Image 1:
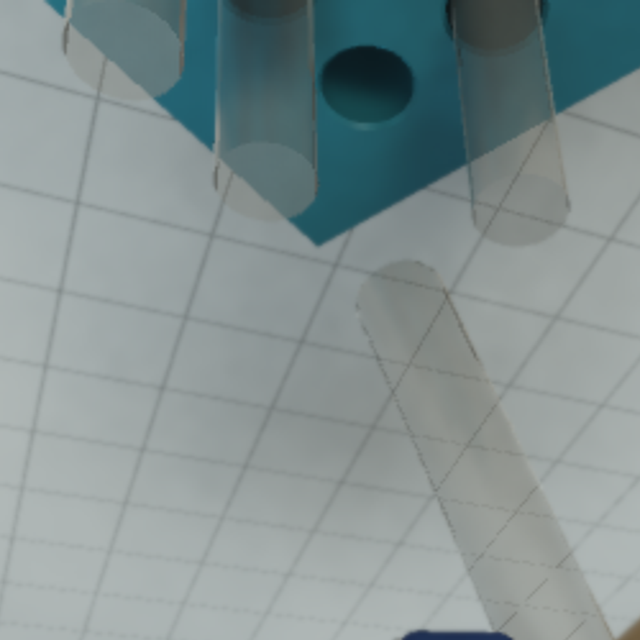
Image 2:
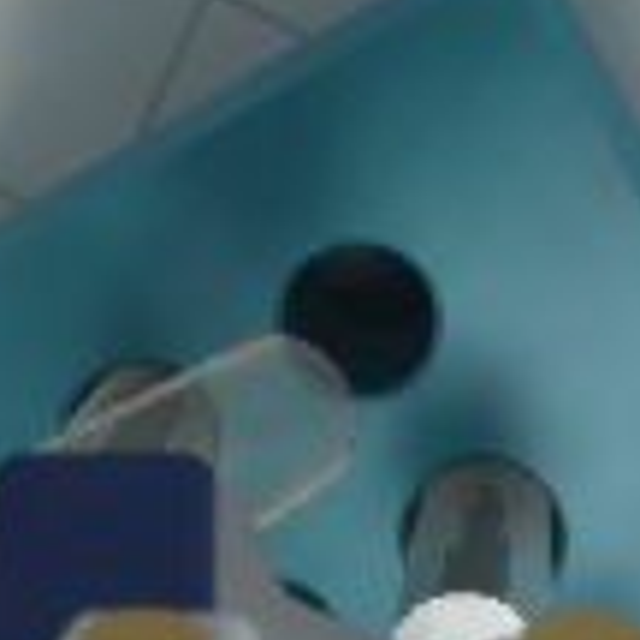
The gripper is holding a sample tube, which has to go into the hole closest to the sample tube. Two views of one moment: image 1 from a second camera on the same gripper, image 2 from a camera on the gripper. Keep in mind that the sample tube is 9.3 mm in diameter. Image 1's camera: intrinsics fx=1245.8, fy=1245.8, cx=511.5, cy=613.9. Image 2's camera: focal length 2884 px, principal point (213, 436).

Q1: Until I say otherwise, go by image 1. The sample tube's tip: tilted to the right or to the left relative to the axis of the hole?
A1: Left
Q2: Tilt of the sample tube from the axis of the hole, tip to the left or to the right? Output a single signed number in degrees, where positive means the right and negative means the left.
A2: -16
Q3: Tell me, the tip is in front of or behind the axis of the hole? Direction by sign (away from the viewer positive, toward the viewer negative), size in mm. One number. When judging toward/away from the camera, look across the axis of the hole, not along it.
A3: 0.3
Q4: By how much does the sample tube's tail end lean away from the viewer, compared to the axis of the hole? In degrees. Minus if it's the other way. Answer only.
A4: -1
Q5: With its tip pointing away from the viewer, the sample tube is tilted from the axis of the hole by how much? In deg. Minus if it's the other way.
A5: 1
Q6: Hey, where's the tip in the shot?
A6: (396, 291)
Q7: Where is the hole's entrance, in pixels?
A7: (367, 89)
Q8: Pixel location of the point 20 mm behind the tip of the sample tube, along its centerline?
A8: (465, 442)
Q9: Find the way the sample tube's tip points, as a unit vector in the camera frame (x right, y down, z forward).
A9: [-0.36, -0.82, 0.44]
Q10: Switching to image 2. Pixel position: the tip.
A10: (286, 413)
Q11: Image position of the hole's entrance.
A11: (357, 320)
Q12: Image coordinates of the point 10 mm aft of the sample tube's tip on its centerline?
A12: (217, 454)
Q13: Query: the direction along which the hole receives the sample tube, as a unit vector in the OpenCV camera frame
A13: [0.12, -0.23, 0.96]
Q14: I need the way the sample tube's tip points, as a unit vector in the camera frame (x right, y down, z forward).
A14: [0.39, -0.22, 0.89]
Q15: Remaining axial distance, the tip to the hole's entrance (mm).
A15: 29.3 mm
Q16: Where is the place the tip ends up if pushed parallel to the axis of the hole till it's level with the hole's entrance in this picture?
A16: (331, 313)
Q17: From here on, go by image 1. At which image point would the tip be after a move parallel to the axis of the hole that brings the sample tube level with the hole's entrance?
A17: (383, 90)
